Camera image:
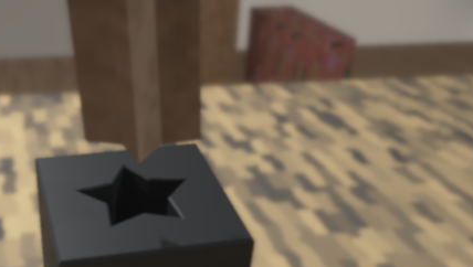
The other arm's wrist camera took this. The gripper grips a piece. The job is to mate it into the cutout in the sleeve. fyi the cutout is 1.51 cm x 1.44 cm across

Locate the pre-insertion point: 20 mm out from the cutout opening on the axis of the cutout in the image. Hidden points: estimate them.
(139, 51)

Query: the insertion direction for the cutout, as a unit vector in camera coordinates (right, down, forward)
[-0.02, 0.78, 0.62]

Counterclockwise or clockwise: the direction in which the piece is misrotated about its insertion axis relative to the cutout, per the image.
counterclockwise

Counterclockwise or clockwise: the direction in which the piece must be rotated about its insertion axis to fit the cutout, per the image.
clockwise

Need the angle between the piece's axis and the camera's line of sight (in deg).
61 deg

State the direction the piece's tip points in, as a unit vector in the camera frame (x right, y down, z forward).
[0.07, 0.76, 0.64]

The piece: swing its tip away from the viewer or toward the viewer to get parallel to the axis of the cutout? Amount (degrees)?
Toward, 2 deg

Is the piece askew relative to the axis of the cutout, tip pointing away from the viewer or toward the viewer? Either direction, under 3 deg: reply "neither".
neither

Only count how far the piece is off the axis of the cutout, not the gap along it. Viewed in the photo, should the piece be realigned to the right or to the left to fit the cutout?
Left

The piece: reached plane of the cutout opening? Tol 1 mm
No

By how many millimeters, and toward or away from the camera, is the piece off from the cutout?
2.4 mm toward the camera.

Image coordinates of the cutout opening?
(136, 194)

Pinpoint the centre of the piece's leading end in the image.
(144, 131)

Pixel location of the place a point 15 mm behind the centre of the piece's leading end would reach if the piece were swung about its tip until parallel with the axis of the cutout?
(147, 9)
